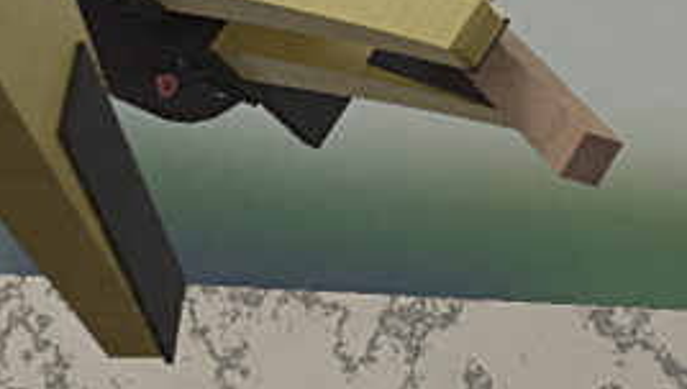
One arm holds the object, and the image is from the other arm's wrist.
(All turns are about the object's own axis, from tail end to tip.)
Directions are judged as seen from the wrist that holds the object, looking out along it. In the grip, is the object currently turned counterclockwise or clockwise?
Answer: clockwise
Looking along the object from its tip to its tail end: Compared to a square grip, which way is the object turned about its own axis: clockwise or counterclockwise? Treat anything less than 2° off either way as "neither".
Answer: counterclockwise
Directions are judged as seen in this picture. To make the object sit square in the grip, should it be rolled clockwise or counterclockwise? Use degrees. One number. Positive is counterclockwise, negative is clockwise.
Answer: -23
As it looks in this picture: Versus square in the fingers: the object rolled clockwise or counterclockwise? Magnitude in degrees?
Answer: 23° counterclockwise
